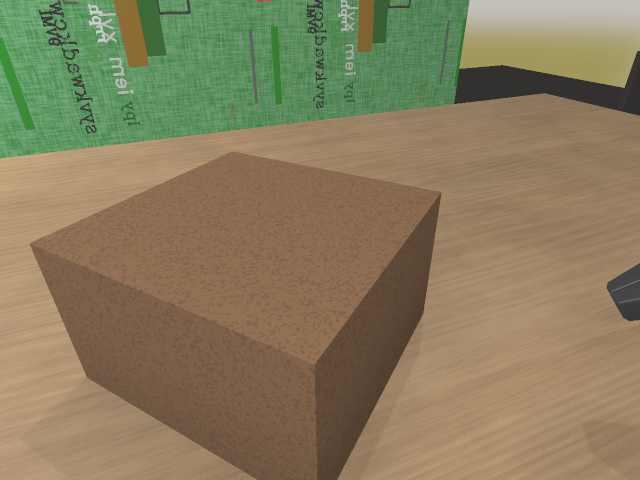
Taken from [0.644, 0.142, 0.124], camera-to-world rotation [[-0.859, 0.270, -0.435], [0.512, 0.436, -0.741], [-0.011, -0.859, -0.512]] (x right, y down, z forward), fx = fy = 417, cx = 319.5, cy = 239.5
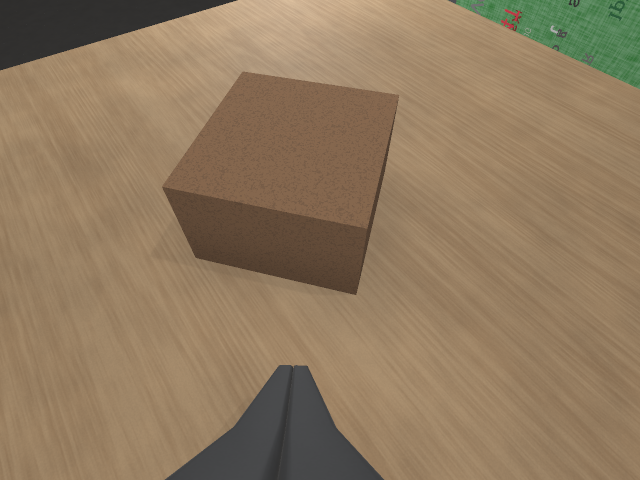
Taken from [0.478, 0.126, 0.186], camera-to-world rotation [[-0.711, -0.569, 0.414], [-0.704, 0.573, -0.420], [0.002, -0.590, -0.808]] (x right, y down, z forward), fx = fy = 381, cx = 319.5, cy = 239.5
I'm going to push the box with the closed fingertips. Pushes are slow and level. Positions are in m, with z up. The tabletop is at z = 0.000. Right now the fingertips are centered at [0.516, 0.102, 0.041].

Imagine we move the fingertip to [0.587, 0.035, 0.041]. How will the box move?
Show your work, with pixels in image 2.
The push goes from [293, 372] to [294, 184].
In image 2, it goes mostly up.
The center of mass is at [296, 177]. Projected to the push's height, it's at [295, 162].
The push's line passes through the center of mass.
Pushing up, through the center of mass, slides it with almost no turn.
Answer: It slides along with almost no turn.

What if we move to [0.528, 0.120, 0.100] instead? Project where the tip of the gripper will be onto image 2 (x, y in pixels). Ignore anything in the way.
[188, 314]

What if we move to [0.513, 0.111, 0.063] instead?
[272, 378]

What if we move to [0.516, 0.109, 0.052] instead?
[275, 379]

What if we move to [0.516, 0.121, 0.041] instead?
[253, 411]

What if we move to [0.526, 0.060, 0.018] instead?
[345, 309]

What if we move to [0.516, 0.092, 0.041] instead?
[312, 354]

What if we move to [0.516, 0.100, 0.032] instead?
[298, 375]

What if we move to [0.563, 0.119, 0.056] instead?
[171, 304]
